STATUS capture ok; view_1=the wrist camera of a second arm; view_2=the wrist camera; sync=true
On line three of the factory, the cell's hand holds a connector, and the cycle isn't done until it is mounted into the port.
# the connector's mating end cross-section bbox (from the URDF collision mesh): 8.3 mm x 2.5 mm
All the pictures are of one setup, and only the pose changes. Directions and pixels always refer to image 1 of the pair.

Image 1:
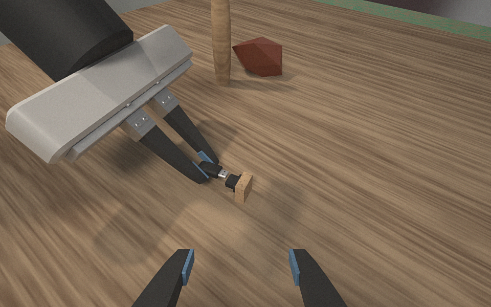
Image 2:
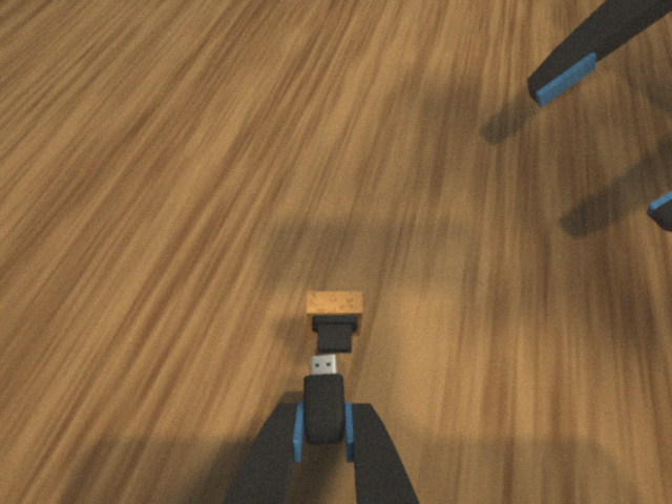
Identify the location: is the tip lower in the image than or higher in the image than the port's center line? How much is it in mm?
3 mm higher
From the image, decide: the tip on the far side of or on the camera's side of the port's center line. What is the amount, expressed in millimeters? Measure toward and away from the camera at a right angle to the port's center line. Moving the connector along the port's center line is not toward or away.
1 mm to the far side
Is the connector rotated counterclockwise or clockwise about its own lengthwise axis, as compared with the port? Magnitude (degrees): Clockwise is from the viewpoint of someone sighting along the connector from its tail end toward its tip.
5 deg counterclockwise
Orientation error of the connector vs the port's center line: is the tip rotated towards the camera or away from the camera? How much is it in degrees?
3 deg away
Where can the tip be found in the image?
(227,175)

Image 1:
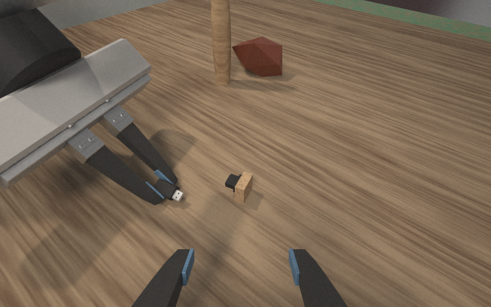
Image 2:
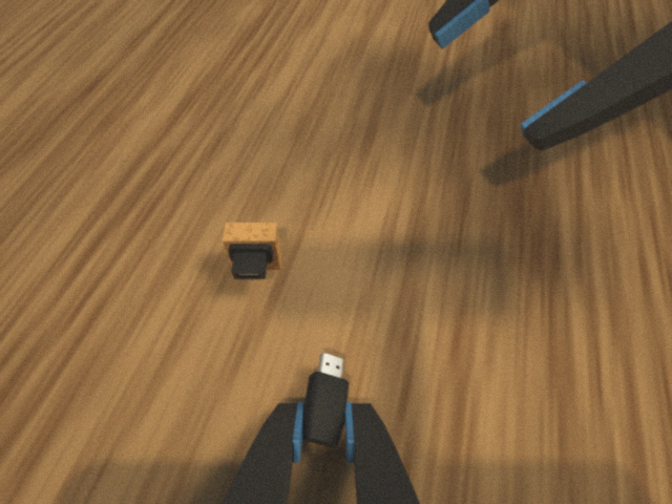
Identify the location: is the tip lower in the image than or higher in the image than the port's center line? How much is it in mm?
26 mm lower
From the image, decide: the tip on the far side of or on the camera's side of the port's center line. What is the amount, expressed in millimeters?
13 mm to the camera's side
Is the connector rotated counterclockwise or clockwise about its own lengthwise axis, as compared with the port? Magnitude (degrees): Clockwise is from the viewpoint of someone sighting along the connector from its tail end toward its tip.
27 deg clockwise
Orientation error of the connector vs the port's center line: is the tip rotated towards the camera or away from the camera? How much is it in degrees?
4 deg towards
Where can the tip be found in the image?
(181,197)

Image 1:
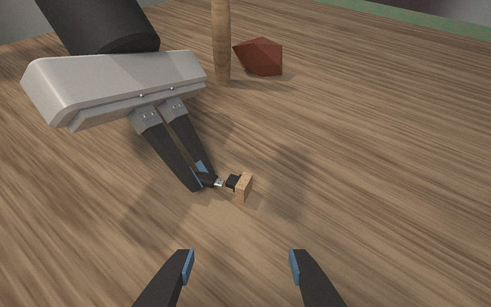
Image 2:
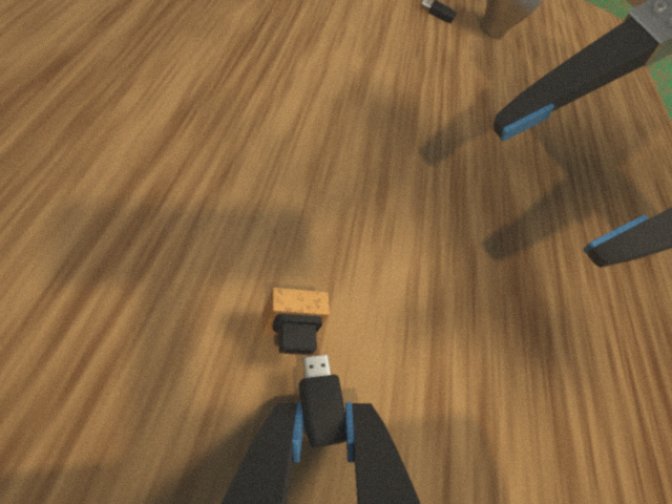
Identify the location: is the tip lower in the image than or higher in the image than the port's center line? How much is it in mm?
4 mm lower
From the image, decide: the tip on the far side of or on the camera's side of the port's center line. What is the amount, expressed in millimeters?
3 mm to the camera's side
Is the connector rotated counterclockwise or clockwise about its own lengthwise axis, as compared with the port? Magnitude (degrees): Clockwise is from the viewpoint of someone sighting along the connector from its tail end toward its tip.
8 deg counterclockwise
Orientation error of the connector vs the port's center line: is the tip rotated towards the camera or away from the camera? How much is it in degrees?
3 deg away
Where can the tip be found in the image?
(223,183)
